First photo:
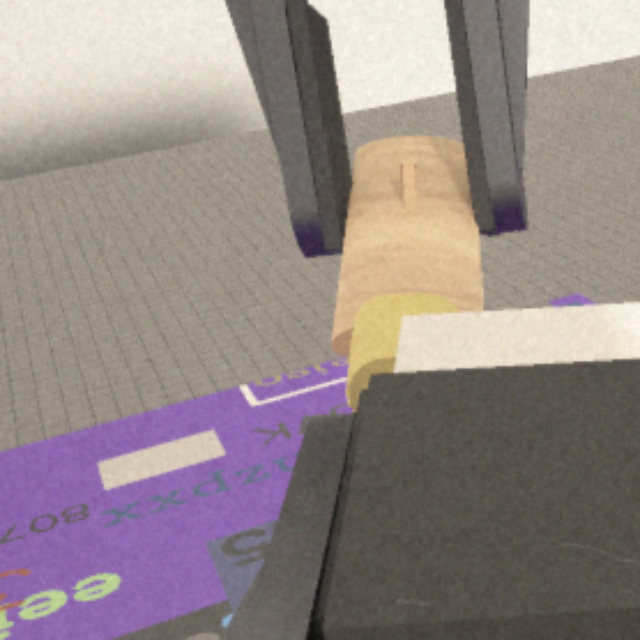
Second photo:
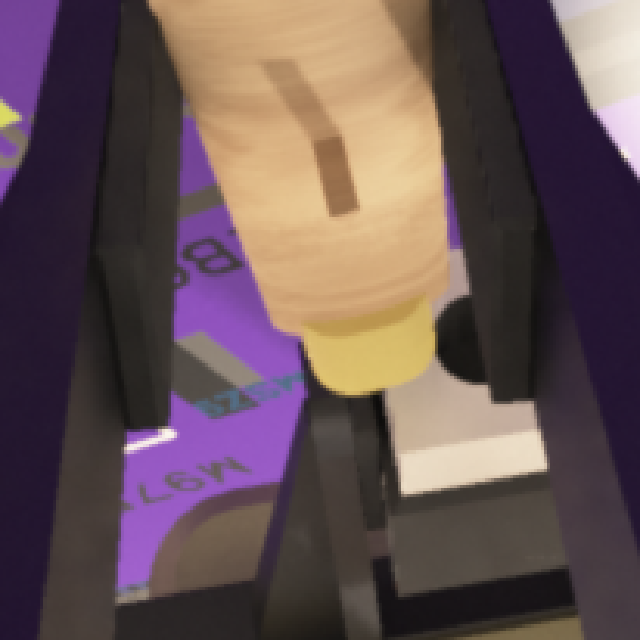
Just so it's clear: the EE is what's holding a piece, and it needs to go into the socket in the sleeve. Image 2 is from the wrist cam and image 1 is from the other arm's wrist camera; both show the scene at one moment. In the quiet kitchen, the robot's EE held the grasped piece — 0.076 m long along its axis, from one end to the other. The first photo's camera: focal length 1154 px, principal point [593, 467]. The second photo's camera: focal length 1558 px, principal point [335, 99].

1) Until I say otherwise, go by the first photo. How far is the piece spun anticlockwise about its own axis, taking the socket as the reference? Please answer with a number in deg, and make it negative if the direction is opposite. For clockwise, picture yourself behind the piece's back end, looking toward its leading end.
3
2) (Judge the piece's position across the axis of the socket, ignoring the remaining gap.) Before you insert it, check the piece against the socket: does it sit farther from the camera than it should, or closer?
Farther
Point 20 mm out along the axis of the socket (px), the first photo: [530, 314]
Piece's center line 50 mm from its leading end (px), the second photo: [310, 70]
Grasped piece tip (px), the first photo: [408, 394]
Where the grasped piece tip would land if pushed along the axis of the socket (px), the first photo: [406, 407]
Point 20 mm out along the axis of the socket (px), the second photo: [506, 243]
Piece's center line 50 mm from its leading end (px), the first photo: [412, 215]
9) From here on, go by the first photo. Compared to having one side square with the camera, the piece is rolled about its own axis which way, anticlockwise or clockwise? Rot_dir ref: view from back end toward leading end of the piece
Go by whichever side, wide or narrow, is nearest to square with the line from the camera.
Clockwise
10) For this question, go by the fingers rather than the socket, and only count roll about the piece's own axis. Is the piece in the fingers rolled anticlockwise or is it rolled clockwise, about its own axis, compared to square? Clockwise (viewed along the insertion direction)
Anticlockwise
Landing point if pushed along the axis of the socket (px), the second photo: [373, 360]
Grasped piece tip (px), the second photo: [372, 349]
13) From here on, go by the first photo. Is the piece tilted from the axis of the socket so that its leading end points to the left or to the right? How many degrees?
Right, 3°
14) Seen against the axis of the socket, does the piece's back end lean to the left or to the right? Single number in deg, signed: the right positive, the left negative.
-3
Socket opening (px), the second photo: [499, 335]
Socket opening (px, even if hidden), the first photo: [535, 402]
